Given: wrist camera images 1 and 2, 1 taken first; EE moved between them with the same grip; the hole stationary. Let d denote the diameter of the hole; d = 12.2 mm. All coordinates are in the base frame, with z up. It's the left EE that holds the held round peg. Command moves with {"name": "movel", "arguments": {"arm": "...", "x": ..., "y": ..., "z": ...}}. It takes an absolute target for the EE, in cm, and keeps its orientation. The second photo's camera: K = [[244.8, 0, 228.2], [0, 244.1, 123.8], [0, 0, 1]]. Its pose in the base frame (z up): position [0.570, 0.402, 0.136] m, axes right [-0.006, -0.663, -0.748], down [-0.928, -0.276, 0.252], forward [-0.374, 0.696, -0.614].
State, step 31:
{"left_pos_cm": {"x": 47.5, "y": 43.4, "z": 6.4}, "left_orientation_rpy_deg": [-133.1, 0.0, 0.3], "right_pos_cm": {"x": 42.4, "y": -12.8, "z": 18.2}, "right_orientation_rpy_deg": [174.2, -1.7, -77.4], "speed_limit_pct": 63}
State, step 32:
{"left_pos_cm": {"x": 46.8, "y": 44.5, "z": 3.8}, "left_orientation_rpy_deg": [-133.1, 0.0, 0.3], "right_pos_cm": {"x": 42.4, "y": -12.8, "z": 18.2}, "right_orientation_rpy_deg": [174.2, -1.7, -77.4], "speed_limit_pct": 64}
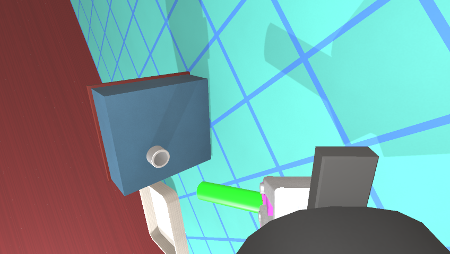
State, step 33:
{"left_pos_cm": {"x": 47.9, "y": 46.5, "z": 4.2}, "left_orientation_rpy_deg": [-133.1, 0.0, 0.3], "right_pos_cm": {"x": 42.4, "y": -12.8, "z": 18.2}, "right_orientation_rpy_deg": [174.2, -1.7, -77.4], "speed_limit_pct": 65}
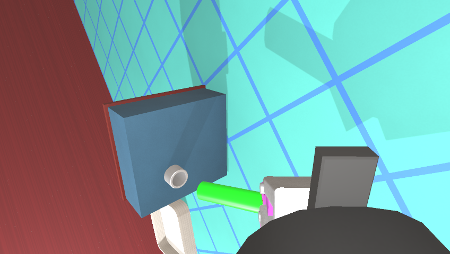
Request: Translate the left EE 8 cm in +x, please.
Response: {"name": "movel", "arguments": {"arm": "left", "x": 55.9, "y": 46.5, "z": 4.2}}

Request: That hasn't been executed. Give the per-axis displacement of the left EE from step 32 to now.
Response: {"x": 1.1, "y": 2.0, "z": 0.4}

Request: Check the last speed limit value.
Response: 65%
